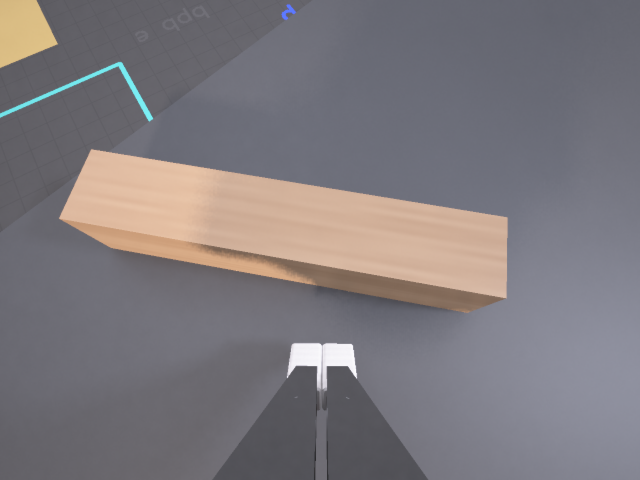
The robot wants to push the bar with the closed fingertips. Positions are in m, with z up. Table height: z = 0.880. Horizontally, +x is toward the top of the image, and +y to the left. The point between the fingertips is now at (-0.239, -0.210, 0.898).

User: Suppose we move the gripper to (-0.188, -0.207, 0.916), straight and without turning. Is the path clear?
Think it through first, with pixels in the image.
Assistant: Path of the gripper's tip: (322, 353) to (313, 179)
Height above the table: 0.018 m to 0.036 m
After 0.022 m, a finger hits the bar at (346, 271).
Answer: No
